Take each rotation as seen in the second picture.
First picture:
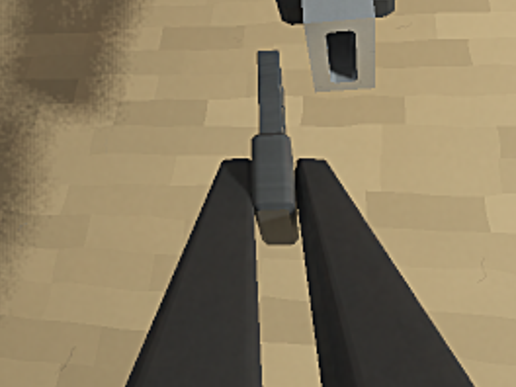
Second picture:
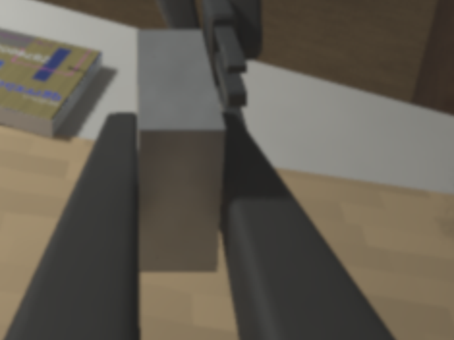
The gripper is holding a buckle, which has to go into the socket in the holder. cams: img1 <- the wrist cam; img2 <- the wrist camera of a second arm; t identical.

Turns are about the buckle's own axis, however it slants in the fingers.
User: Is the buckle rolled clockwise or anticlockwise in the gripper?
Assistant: clockwise
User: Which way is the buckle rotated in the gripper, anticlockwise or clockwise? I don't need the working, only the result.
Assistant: clockwise
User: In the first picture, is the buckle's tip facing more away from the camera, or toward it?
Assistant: away
